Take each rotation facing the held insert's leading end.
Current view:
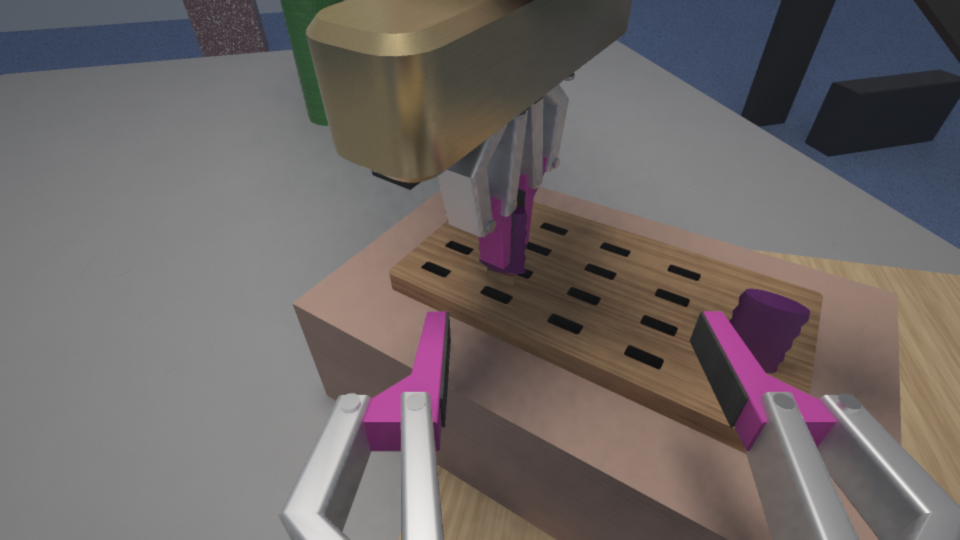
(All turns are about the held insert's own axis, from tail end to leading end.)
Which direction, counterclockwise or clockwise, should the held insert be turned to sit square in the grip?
Counterclockwise
